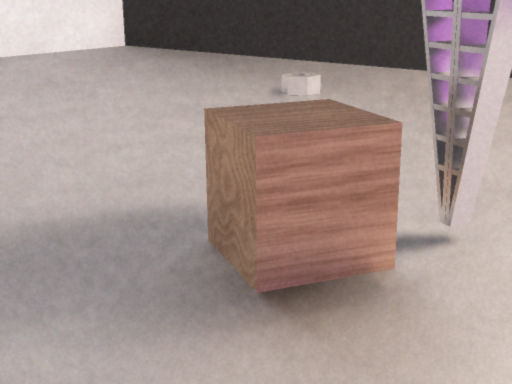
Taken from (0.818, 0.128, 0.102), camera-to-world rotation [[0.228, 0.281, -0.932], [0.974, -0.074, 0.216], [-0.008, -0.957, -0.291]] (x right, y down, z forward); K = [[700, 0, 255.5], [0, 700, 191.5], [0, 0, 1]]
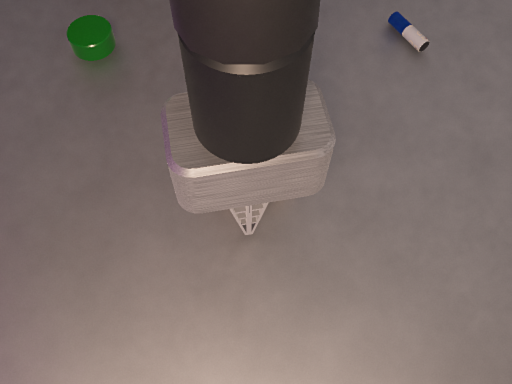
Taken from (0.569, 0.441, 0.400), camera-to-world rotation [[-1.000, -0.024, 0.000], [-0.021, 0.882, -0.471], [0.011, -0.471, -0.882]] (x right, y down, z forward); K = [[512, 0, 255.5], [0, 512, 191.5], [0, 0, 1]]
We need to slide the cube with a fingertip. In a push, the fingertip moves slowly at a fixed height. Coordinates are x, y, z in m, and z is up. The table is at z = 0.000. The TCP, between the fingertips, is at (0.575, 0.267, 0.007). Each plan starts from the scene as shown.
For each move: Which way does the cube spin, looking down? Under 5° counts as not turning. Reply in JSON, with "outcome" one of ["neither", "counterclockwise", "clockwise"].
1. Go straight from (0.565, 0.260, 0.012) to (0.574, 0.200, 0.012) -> {"outcome": "neither"}
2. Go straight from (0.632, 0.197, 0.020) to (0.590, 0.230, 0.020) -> {"outcome": "counterclockwise"}
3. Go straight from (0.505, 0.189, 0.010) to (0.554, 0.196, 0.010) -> {"outcome": "neither"}
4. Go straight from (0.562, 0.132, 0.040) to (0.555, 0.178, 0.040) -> {"outcome": "clockwise"}
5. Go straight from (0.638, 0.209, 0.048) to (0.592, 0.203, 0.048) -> {"outcome": "neither"}
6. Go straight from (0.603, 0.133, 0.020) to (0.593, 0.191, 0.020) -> {"outcome": "counterclockwise"}
